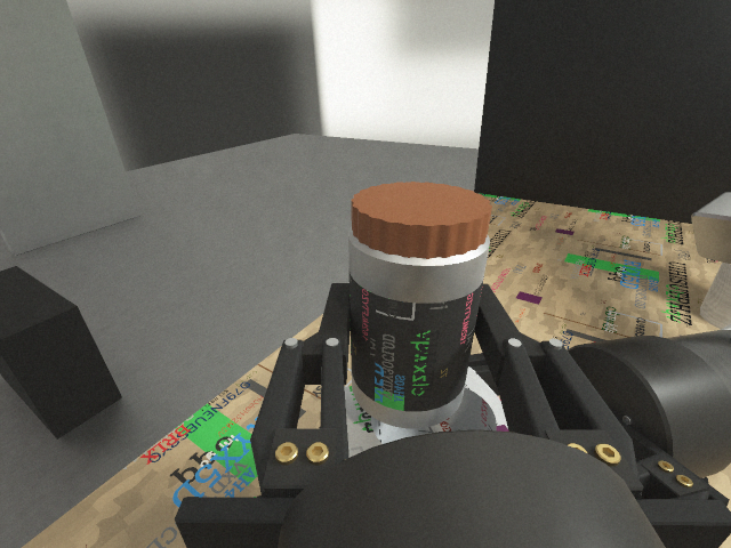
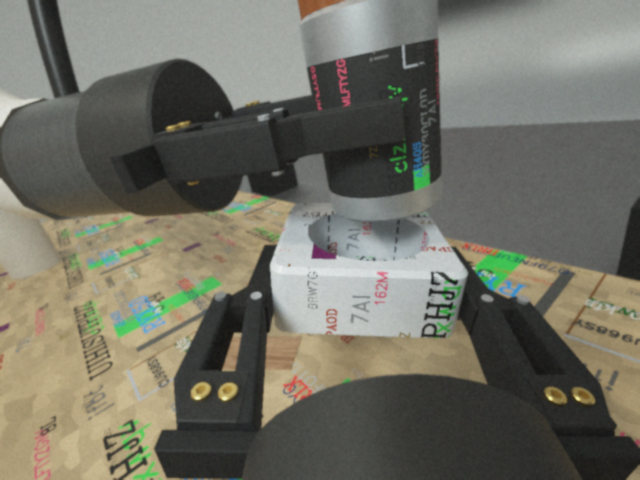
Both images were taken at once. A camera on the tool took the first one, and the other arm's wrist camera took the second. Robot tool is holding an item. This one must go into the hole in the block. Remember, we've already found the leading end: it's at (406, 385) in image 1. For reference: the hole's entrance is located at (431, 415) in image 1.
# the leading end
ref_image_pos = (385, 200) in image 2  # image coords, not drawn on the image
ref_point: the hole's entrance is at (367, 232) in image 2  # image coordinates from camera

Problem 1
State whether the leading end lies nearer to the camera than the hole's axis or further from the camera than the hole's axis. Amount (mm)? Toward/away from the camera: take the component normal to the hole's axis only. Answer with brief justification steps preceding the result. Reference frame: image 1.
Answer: Image 1: leading end at (406, 385), hole at (431, 415)
Image 2: leading end at (385, 200), hole at (367, 232)
Let g be the gap along the axis, d the offset away from image 1's camera, and s the offset to the right in image 1
s ≈ -12.3 mm
In image 1 it looks 14.3 mm out along the axis: 0.78 g + 0.63 d + 0.02 s = 14.3
In image 2 it looks 8.2 mm across the axis (right is positive): 0.98 d - 0.21 s = 8.2
Solving: g = 14.0 mm, d = 5.7 mm
=> 5.7 mm further
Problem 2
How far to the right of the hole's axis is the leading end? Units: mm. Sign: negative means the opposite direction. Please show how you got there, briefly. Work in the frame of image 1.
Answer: Leading end at (406, 385), hole at (431, 415)
Gap along the axis ≈ 14.1 mm
Pushed straight in, it lands at (407, 407)
Its miss has a component of 23.9 px to the left
Scale that way ≈ 1.94 px/mm
Offset = 23.9 / 1.94 = 12.3 mm
=> -12.3
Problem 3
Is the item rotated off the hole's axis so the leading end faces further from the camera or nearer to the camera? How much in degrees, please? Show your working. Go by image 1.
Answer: If it were straight, the item would be seen about 55° from end-on
It's seen about 45° from end-on
Its tail end leans 55 - 45 = 10° nearer to the camera, so its leading end points further from the camera
=> 10 degrees further
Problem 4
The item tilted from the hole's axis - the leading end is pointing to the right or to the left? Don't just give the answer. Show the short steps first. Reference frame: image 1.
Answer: Leading end at (406, 385)
50 mm back along its center line: (412, 304)
If it were straight, that would be at (402, 295)
The difference has a component of 10.1 px to the right
At about 2.17 px/mm, that's 10.1 / 2.17 = 4.7 mm
Its tail end leans asin(4.7 / 50) = 5° that way, so its leading end points to the left
=> Left
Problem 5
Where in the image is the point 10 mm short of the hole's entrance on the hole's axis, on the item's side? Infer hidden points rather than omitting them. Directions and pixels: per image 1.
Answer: (431, 399)
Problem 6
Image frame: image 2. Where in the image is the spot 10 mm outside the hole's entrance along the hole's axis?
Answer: (368, 214)
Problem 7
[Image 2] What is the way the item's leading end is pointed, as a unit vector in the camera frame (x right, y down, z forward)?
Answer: [0.19, 0.88, 0.44]
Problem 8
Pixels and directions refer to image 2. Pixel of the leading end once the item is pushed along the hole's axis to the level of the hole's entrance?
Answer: (383, 225)
